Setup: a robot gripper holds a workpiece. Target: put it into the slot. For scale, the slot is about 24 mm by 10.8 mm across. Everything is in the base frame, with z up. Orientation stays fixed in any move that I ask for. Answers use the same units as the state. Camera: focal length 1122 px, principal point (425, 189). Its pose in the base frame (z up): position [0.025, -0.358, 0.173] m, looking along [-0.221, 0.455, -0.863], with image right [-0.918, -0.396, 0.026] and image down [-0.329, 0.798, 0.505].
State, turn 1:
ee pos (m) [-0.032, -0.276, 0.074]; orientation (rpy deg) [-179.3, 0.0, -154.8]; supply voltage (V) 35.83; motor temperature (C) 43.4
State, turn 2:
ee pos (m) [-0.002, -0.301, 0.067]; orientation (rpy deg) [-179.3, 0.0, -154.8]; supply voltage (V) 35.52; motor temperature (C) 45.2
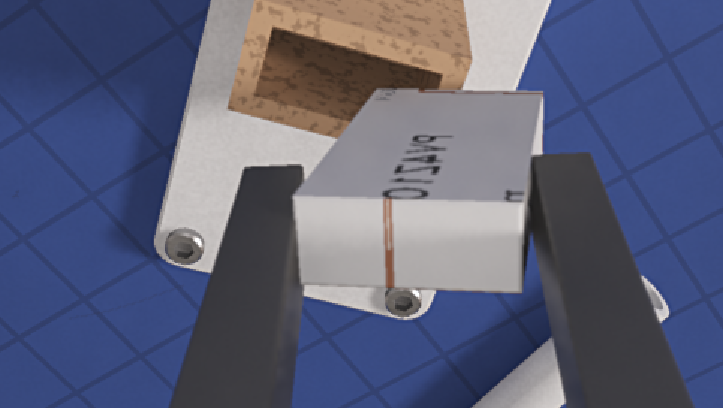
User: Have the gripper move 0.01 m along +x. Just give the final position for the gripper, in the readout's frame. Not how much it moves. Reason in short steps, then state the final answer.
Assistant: Now at [-0.002, -0.301, 0.067]
Move by [0.010, 0.000, 0.000]
x: -0.002 + 0.010 = 0.008
y: -0.301 + 0.000 = -0.301
z: 0.067 + 0.000 = 0.067
So: [0.008, -0.301, 0.067]
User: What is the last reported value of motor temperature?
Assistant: 45.2 C
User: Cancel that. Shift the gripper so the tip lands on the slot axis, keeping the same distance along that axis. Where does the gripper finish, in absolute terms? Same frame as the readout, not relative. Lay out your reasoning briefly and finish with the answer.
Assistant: Now at [-0.002, -0.301, 0.067]
Move by [0.016, 0.002, 0.000]
x: -0.002 + 0.016 = 0.014
y: -0.301 + 0.002 = -0.299
z: 0.067 + 0.000 = 0.067
So: [0.014, -0.299, 0.067]
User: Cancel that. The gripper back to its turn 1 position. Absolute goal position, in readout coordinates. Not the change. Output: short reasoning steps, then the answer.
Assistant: Now at [-0.002, -0.301, 0.067]
Move by [-0.030, 0.025, 0.007]
x: -0.002 - 0.030 = -0.032
y: -0.301 + 0.025 = -0.276
z: 0.067 + 0.007 = 0.074
So: [-0.032, -0.276, 0.074]
